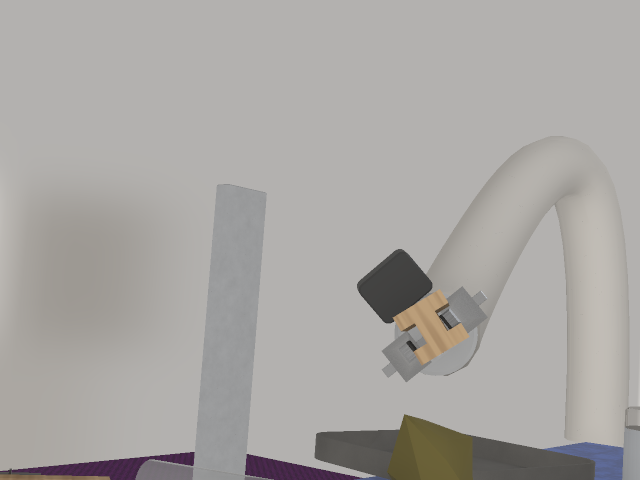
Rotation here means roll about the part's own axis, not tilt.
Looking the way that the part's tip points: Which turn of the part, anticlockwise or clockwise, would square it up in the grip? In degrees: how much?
Clockwise, 7.4°
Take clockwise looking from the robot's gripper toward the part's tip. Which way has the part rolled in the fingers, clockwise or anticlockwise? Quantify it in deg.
Anticlockwise, 7.4°
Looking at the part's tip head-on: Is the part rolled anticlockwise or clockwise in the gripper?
Clockwise
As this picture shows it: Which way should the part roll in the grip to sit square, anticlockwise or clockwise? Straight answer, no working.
Anticlockwise
